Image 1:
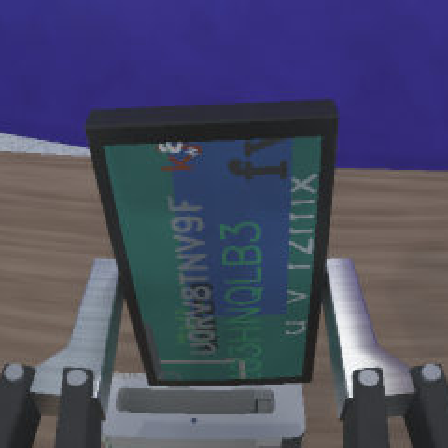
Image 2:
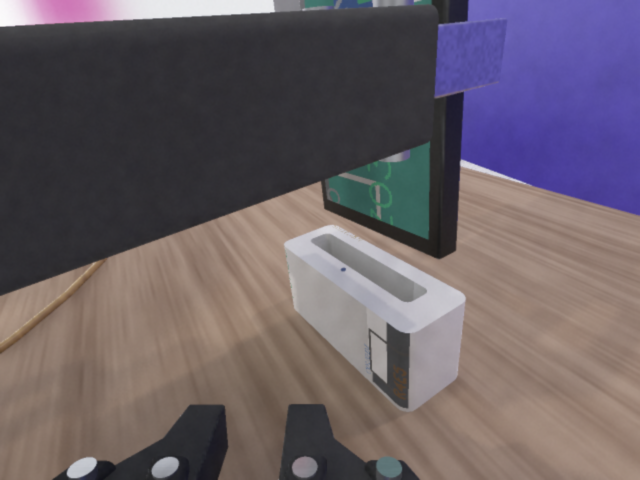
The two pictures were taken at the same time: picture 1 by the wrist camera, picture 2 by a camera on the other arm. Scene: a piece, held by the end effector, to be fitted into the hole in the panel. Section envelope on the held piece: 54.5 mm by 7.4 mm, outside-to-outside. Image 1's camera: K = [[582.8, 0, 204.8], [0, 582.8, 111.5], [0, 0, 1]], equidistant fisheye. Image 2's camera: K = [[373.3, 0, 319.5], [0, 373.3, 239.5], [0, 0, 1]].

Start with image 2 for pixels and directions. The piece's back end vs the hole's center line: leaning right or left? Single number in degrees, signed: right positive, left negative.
-1

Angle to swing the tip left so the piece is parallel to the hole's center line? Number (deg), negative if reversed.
1

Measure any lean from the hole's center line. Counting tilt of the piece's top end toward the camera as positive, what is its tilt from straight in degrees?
-2°

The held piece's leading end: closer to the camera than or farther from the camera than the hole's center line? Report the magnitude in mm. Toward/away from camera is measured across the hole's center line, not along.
closer, 10.5 mm

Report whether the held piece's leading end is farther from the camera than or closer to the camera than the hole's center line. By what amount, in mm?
closer, 10.5 mm

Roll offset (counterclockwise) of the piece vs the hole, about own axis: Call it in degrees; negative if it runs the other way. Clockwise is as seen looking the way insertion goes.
0

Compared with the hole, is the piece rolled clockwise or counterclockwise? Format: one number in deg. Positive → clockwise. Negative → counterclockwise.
0
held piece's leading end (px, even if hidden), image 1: (229, 377)
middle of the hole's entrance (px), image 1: (195, 401)
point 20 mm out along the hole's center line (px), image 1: (192, 373)
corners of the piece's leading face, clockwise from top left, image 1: (151, 370), (309, 366), (310, 381), (149, 386)
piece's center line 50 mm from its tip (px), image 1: (223, 283)
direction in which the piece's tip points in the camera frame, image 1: [0.07, 0.84, 0.54]
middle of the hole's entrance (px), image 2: (360, 262)
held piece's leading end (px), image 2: (379, 227)
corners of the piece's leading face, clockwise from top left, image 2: (324, 209), (338, 204), (455, 251), (439, 259)
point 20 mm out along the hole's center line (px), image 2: (358, 213)
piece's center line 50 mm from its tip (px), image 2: (370, 54)
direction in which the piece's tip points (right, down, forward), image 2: [0.12, 0.89, 0.44]
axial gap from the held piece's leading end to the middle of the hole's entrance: 19.5 mm
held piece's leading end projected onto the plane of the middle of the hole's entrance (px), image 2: (380, 277)
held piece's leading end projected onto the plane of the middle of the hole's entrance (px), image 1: (229, 404)

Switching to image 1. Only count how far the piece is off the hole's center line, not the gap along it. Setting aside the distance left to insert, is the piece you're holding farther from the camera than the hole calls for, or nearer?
Nearer

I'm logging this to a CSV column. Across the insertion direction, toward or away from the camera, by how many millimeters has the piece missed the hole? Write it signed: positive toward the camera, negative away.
2.0
